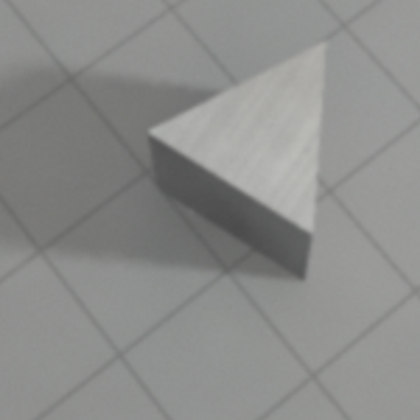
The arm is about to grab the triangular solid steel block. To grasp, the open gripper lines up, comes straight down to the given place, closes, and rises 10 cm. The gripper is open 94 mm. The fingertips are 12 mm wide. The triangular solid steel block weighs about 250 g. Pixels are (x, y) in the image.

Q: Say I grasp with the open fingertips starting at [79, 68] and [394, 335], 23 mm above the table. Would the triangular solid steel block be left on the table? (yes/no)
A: no
